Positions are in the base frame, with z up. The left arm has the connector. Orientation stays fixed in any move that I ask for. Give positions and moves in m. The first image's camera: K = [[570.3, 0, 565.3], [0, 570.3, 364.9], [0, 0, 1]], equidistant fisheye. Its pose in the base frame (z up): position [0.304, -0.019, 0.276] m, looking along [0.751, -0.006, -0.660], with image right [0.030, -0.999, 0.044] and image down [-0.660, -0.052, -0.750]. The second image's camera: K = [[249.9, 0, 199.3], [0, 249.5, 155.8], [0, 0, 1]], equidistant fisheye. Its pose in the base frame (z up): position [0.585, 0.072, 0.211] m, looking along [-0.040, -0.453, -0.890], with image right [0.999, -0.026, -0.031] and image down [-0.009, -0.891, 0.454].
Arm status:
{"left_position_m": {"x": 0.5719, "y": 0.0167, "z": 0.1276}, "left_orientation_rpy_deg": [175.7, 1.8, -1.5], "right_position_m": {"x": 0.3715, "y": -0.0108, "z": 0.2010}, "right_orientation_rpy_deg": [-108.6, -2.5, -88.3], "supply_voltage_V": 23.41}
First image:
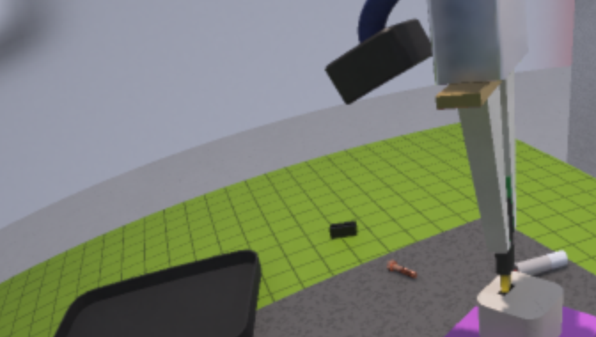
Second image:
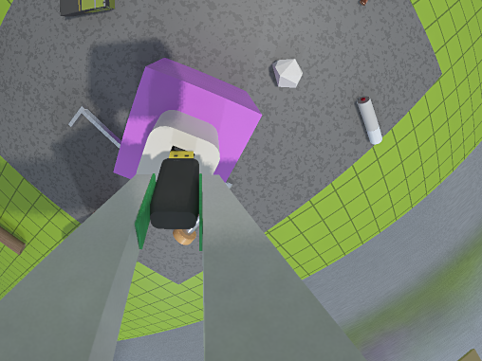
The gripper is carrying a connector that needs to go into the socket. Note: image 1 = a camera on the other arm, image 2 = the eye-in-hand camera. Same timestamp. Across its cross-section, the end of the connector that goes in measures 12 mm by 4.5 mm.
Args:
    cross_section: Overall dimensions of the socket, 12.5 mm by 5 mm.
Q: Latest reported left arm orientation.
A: [175.7, 1.8, -1.5]
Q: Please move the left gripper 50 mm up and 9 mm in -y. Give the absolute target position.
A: {"x": 0.5719, "y": 0.0077, "z": 0.1776}
